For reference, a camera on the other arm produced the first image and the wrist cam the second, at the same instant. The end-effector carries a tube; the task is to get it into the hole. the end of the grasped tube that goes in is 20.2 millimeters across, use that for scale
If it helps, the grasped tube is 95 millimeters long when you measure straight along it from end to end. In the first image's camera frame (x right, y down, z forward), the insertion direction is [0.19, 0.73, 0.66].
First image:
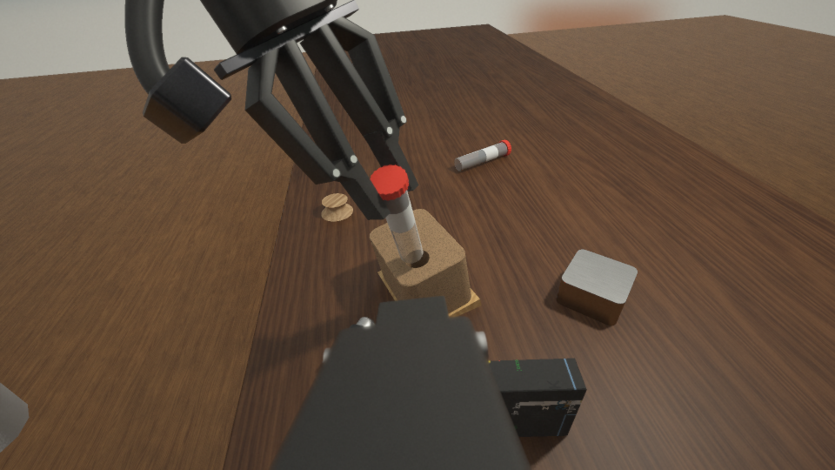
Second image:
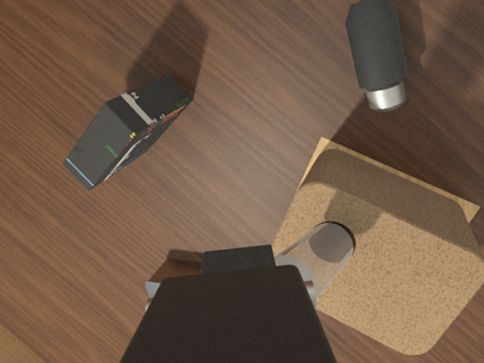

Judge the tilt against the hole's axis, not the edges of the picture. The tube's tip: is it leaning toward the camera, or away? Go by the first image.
away
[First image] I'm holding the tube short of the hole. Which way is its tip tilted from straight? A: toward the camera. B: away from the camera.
B
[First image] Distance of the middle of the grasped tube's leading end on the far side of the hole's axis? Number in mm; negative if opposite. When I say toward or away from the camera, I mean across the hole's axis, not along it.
-2.1
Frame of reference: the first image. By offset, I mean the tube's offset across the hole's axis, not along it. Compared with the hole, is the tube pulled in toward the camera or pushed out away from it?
Pulled in
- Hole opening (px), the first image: (417, 258)
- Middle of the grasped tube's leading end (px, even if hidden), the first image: (411, 253)
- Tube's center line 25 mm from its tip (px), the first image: (406, 237)
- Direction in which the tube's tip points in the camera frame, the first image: [0.15, 0.55, 0.82]
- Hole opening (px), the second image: (332, 242)
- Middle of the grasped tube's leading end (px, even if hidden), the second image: (330, 244)
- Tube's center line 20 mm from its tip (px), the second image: (315, 258)
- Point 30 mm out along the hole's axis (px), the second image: (322, 276)
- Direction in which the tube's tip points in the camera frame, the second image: [0.50, -0.15, 0.85]
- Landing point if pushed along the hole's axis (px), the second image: (333, 234)
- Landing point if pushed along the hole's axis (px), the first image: (413, 261)
